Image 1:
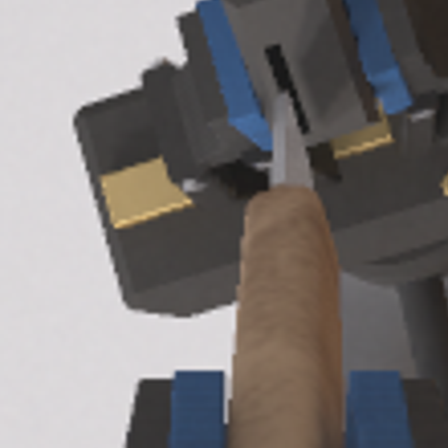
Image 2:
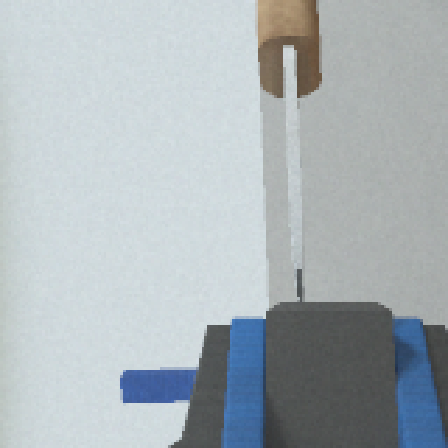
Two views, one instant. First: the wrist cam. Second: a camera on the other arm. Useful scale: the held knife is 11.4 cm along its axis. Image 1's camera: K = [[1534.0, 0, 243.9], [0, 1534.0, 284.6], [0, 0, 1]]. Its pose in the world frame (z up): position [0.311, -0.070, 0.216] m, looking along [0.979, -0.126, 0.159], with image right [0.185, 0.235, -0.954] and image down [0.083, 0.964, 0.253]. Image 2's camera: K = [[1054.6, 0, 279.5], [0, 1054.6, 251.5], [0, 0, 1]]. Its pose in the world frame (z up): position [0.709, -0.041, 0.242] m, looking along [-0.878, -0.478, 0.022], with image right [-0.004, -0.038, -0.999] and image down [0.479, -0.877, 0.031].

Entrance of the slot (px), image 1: (287, 90)
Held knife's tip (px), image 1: (295, 126)
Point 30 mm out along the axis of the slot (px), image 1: (295, 169)
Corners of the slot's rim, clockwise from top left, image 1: (263, 48), (279, 43), (311, 131), (295, 136)
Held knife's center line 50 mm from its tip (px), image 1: (292, 260)
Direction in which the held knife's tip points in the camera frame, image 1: [0.04, -0.47, 0.88]
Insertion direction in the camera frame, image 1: [-0.01, -0.51, 0.86]
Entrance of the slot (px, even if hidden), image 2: (301, 324)
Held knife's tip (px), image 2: (299, 286)
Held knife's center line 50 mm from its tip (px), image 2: (288, 39)
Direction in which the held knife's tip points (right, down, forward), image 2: [0.03, 0.88, -0.47]
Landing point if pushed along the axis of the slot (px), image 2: (300, 314)
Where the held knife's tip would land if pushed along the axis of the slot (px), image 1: (294, 114)

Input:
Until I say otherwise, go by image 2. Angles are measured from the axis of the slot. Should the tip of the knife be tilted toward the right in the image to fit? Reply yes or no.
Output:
no

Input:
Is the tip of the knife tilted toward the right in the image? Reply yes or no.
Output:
yes

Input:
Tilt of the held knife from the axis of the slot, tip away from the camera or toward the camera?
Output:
Toward

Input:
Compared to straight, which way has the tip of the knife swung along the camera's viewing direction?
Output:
Toward the camera

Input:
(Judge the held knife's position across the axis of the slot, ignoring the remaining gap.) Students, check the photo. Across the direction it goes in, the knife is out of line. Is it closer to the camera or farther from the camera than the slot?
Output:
Closer
